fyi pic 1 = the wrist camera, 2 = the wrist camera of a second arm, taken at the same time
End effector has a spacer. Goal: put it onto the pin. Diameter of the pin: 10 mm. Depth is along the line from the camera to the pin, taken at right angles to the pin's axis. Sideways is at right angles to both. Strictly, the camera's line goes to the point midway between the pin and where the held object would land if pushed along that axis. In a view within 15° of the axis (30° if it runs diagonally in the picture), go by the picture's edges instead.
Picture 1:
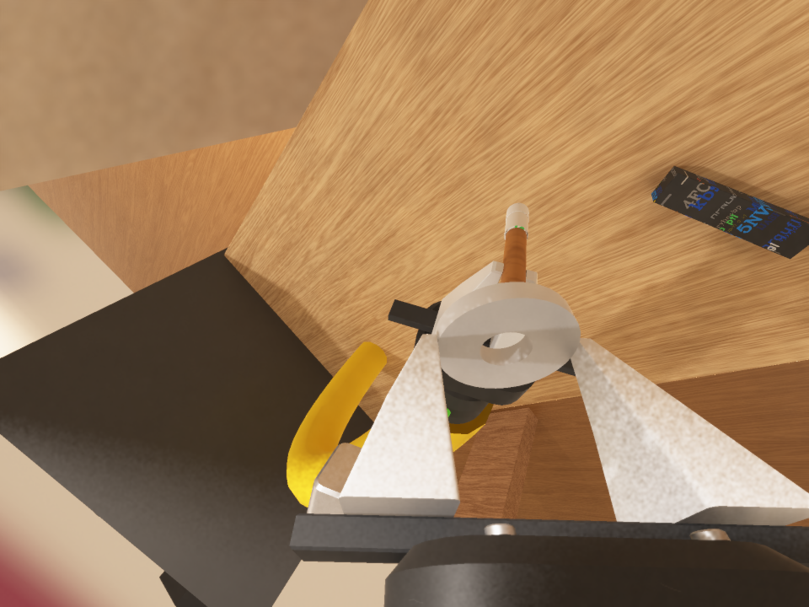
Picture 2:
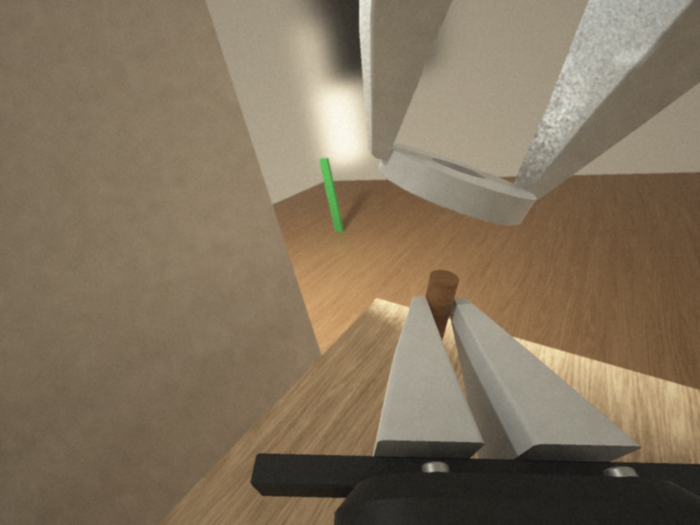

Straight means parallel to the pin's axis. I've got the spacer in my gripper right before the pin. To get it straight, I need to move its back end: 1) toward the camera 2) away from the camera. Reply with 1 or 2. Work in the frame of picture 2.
1

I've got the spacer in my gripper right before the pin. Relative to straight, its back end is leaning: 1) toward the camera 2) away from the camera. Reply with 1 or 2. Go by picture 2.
2

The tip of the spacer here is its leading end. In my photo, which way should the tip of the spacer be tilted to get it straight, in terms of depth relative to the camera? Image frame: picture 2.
Away from the camera

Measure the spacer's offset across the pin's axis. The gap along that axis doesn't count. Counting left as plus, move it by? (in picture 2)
-5 mm

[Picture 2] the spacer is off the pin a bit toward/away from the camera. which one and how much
away, 2 mm

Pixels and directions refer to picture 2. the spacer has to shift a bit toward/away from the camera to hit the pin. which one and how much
toward, 2 mm

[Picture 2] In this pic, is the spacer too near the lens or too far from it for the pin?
Too far

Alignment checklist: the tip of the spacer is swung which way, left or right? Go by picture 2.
left

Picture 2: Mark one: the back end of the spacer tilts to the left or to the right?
right

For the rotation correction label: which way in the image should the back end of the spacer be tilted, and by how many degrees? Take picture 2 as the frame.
Left, 14°
